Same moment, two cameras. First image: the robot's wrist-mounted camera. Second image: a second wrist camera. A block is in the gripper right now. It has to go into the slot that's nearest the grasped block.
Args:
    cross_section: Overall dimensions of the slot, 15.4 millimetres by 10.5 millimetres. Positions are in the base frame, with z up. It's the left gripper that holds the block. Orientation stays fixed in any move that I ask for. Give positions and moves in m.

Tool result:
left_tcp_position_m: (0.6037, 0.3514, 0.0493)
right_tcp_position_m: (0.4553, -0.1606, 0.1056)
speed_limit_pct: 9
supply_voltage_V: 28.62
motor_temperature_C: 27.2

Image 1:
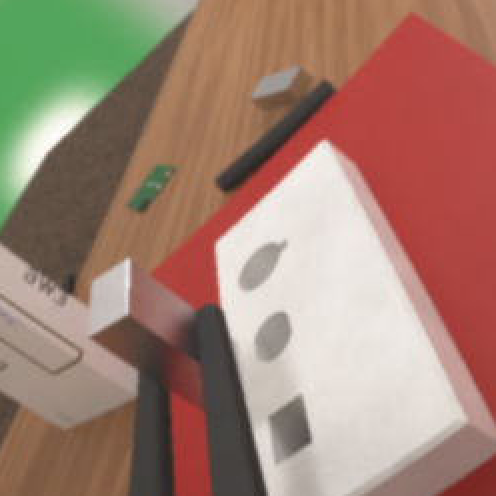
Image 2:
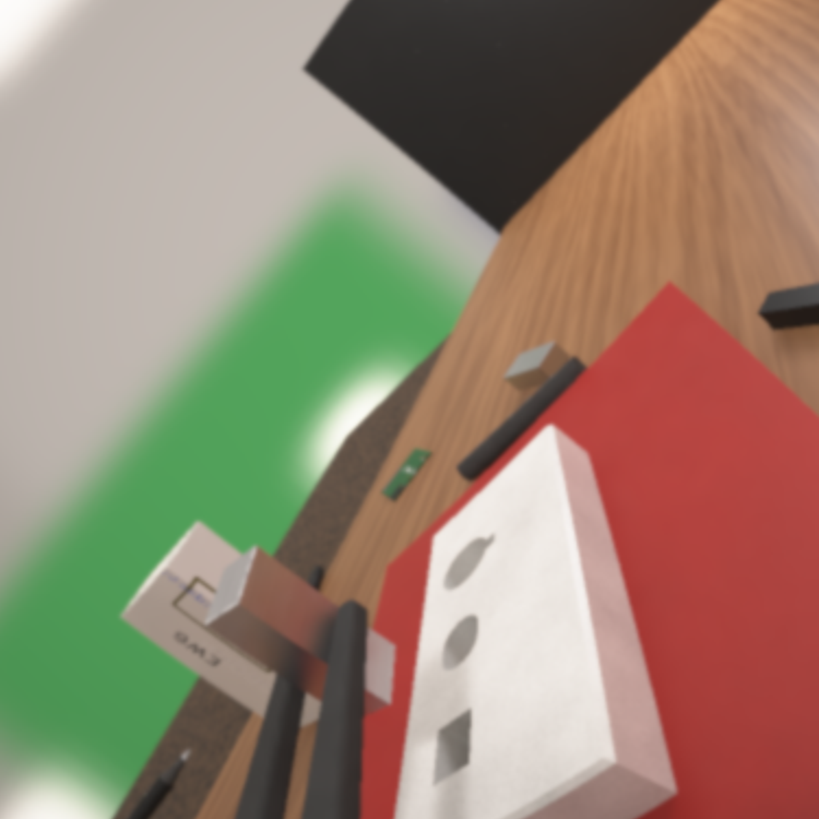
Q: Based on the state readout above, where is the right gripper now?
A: (0.4553, -0.1606, 0.1056)
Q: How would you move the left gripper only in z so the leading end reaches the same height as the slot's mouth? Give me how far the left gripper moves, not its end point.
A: (0.0000, 0.0000, -0.0198)
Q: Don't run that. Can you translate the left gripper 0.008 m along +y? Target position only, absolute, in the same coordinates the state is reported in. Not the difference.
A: (0.6037, 0.3594, 0.0493)
